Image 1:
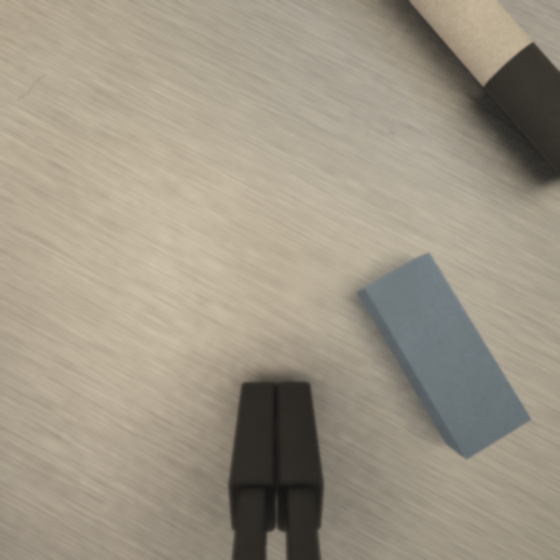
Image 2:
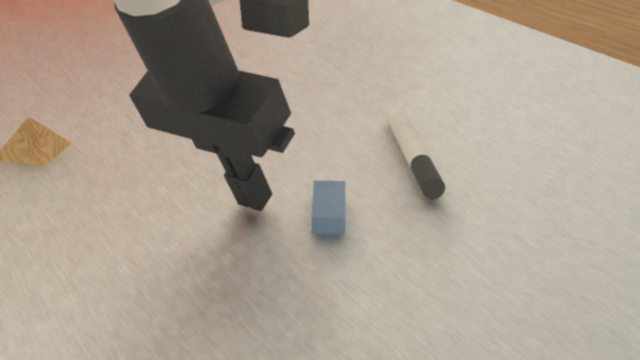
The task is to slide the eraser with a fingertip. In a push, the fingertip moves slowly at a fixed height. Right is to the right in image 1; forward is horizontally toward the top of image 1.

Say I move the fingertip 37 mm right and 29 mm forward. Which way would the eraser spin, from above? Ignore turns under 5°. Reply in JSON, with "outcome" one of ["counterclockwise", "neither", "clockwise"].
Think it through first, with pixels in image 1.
The push goes from (276, 403) to (397, 306).
In image 1, it goes mostly right.
The center of mass is at (437, 351).
The push's line passes above the center of mass.
Pushing right, above the center of mass, turns it clockwise.
Answer: {"outcome": "clockwise"}

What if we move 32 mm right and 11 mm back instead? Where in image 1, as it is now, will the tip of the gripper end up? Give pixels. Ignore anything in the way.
(385, 442)

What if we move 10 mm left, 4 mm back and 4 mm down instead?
(242, 414)
